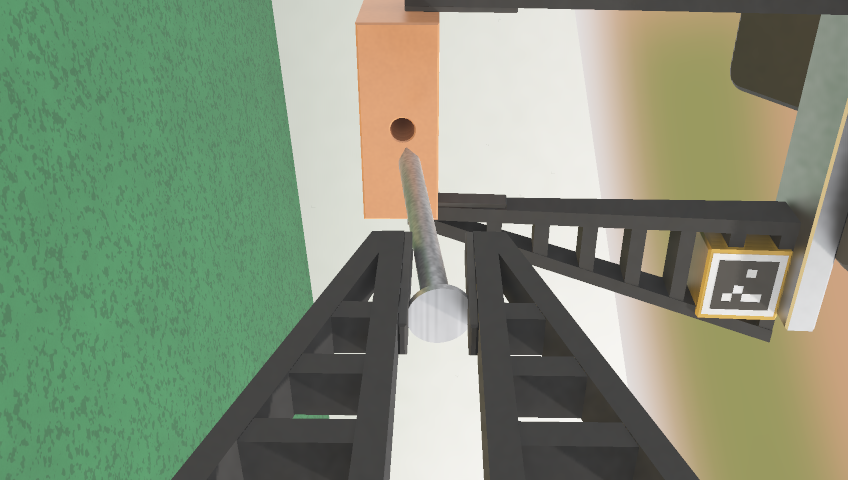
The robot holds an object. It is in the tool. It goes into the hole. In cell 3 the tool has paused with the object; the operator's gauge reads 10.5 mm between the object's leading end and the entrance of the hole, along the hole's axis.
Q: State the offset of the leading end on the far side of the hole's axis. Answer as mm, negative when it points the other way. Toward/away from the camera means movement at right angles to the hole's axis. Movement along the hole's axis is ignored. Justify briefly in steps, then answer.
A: Leading end at (406, 149), hole at (402, 130)
Gap along the axis ≈ 10.5 mm
Pushed straight in, it lands at (408, 126)
Its miss has a component of 4.1 px towards the camera
Scale that way ≈ 5.04 px/mm
Offset = 4.1 / 5.04 = 0.8 mm
Final answer: -0.8
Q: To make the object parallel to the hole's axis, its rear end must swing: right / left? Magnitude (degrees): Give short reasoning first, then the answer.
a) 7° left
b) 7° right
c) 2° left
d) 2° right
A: Leading end at (406, 149)
30 mm back along its center line: (424, 238)
If it were straight, that would be at (398, 233)
The difference has a component of 26.8 px right
At about 7.1 px/mm, that's 26.8 / 7.1 = 3.8 mm
Its rear end leans asin(3.8 / 30) = 7° that way, so its leading end points left
Final answer: a
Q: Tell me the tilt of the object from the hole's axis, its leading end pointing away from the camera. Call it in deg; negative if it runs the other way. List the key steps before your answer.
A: If it were straight, the object would be seen about 23° from end-on
It's seen about 25° from end-on
Its rear end leans 25 - 23 = 2° away from the camera, so its leading end points towards the camera
Final answer: -2
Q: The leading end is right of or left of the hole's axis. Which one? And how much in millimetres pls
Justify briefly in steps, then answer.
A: Leading end at (406, 149), hole at (402, 130)
Gap along the axis ≈ 10.5 mm
Pushed straight in, it lands at (408, 126)
Its miss has a component of 6.1 px right
Scale that way ≈ 5.39 px/mm
Offset = 6.1 / 5.39 = 1.1 mm
Final answer: Right, 1.1 mm
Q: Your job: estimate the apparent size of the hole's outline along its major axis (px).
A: 25 px
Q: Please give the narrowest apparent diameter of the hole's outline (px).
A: 23 px
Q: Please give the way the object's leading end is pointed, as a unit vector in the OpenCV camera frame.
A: [-0.10, -0.51, 0.85]
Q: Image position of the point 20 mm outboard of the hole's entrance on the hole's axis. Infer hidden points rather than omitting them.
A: (396, 175)
